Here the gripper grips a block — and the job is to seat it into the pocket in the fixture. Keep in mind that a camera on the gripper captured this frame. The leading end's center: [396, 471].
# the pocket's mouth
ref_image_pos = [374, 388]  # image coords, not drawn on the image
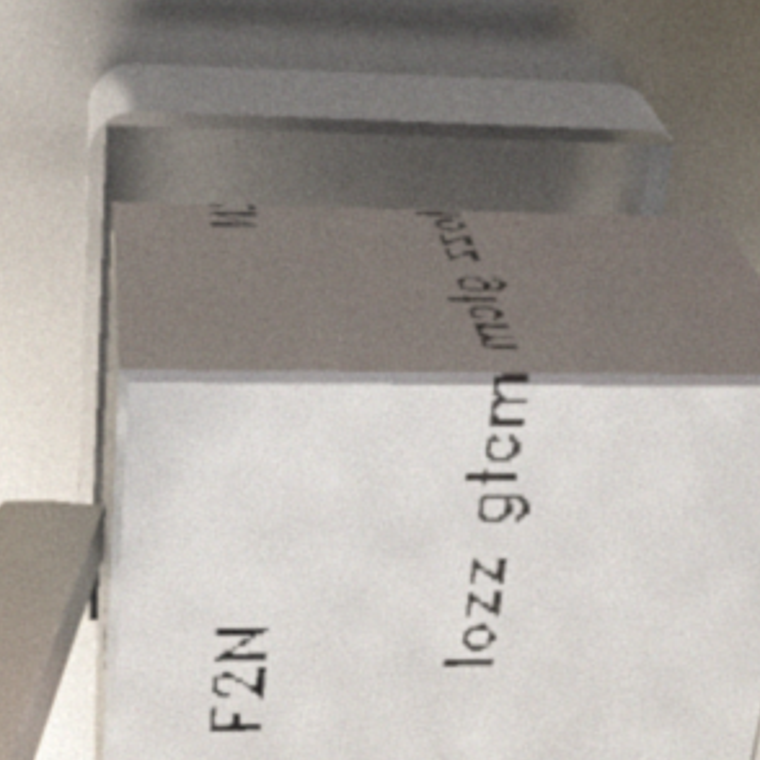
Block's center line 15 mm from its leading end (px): [423, 570]
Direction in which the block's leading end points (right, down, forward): [-0.18, -0.40, 0.90]
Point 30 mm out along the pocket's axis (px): [420, 569]
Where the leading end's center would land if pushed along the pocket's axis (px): [374, 383]
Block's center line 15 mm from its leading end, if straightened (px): [422, 569]

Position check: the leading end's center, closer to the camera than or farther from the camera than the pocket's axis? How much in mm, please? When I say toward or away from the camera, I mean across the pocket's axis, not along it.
0.5 mm closer

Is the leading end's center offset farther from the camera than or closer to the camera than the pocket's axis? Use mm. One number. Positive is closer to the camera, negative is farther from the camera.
+0.5

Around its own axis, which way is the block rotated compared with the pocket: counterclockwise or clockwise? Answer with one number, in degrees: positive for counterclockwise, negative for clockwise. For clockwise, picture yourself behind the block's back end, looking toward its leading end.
0

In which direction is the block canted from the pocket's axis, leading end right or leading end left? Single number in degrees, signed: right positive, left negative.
0

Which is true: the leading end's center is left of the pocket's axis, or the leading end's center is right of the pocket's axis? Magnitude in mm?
0.1 mm right

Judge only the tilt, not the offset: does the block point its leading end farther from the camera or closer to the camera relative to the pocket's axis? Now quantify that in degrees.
0 deg
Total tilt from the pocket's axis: 1 deg
